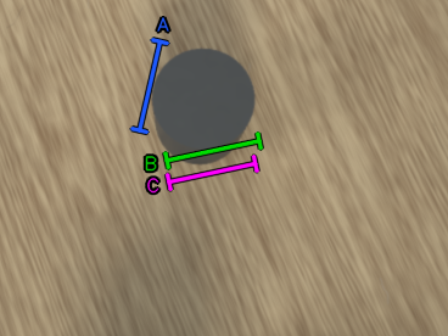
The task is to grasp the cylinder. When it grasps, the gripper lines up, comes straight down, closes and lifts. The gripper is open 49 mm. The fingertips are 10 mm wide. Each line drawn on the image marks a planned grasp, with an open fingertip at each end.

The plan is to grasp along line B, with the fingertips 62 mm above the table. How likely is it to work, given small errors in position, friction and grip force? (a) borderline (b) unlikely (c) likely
b
